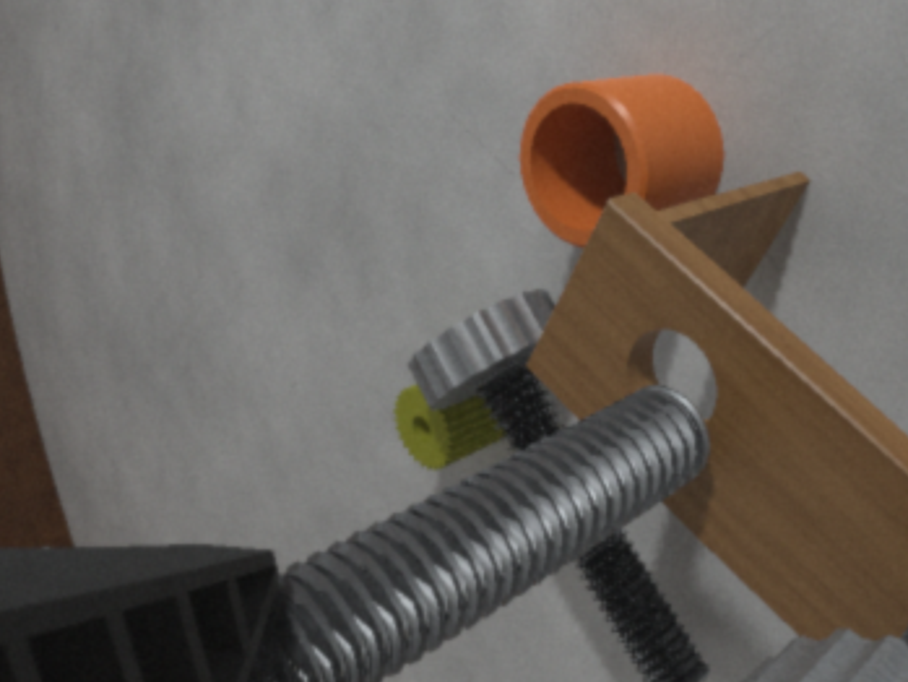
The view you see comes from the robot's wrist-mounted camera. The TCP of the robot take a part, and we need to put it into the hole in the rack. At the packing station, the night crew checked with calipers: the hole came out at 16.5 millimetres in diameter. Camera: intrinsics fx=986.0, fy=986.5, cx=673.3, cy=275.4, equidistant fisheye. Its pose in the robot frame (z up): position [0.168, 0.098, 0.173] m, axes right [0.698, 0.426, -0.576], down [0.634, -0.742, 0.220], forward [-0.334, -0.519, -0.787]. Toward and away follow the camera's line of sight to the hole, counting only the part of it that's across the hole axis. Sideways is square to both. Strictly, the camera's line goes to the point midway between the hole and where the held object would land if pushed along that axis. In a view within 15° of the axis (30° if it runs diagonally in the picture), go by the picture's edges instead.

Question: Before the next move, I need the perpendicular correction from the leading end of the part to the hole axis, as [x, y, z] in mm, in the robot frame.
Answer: [-5.4, 4.2, 0.0]
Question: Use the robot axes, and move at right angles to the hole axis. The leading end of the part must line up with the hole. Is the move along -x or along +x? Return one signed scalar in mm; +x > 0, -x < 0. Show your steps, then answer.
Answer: Move toward the bottom of the picture ≈ -6.6 mm, along [0.93, -0.38, 0.00]
Move to the far side ≈ -1.8 mm, along [-0.38, -0.93, 0.00]
x: -6.6 × 0.93 + -1.8 × -0.38 = -5.5 mm
Answer: -5.5
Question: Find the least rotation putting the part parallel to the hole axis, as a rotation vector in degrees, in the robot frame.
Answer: [0, 0, 0]
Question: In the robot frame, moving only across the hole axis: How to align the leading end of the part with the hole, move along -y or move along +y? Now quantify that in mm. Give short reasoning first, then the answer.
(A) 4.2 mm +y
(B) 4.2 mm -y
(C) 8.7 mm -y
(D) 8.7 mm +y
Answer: Move toward the bottom of the picture ≈ -6.6 mm, along [0.93, -0.38, 0.00]
Move to the far side ≈ -1.8 mm, along [-0.38, -0.93, 0.00]
y: -6.6 × -0.38 + -1.8 × -0.93 = 4.2 mm
Answer: A
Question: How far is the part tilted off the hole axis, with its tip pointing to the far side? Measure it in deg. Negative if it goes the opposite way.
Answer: 0
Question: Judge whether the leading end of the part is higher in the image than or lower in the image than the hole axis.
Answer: Lower
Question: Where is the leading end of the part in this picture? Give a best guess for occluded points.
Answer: [668, 433]
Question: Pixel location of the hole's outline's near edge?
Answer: [707, 360]
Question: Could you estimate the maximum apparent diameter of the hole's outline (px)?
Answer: 109
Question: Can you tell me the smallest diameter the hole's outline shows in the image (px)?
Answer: 83
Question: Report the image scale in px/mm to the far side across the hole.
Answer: 5.1
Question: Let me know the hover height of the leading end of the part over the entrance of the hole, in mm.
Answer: 3.9
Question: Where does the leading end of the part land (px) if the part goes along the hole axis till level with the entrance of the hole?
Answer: [683, 424]
